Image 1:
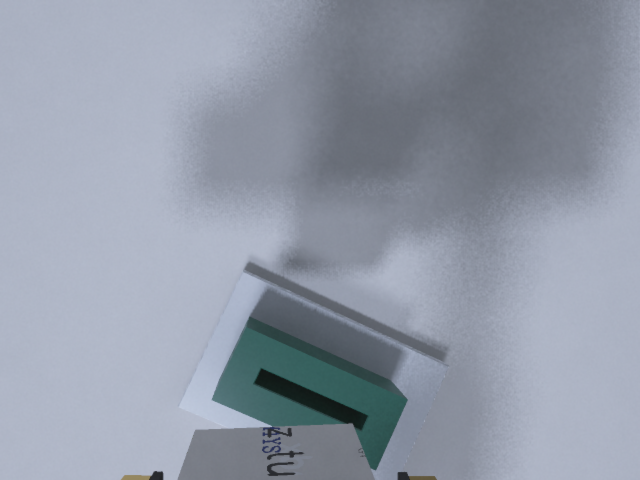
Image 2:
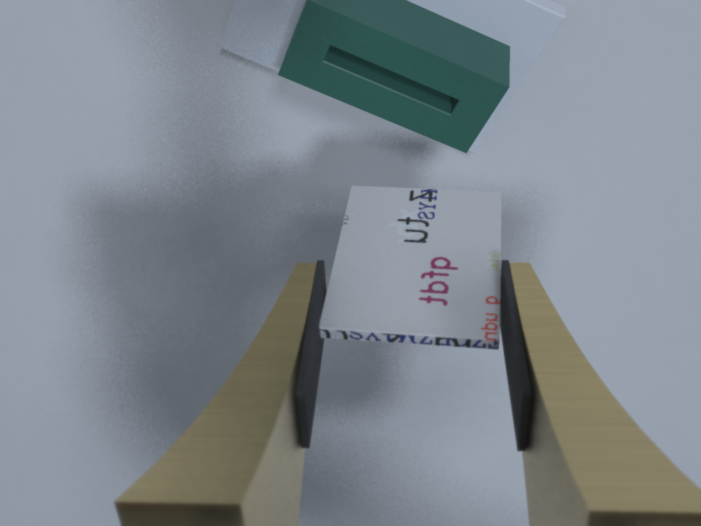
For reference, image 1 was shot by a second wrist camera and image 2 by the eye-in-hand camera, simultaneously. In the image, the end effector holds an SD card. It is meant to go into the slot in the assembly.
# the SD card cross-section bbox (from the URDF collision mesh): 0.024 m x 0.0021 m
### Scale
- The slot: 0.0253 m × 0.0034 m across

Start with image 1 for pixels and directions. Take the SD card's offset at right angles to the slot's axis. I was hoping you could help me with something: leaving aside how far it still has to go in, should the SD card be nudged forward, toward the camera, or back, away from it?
back
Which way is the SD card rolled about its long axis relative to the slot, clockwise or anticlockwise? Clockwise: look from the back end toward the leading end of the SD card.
anticlockwise
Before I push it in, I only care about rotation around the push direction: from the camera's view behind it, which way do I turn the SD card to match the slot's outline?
Clockwise
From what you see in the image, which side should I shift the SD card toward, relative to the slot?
The right
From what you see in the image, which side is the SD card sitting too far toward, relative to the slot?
The left
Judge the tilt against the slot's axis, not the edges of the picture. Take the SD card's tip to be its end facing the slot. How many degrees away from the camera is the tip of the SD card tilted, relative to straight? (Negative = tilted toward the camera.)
-3.1°
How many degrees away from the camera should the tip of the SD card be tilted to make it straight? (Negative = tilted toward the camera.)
3.1°
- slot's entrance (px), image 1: (312, 399)
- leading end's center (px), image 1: (275, 432)
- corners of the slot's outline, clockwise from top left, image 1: (261, 368), (368, 415), (361, 430), (254, 383)
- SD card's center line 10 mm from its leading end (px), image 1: (276, 468)
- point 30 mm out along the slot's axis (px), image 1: (331, 470)
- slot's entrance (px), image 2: (391, 81)
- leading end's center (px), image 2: (425, 193)
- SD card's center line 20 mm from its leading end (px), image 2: (415, 277)
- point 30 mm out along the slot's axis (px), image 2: (371, 188)
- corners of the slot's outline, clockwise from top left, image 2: (330, 45), (459, 100), (450, 114), (323, 61)
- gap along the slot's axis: 26 mm
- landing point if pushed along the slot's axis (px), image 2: (436, 101)
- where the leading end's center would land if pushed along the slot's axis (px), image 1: (273, 381)
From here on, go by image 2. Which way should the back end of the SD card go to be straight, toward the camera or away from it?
Away from the camera, by 3.1°.
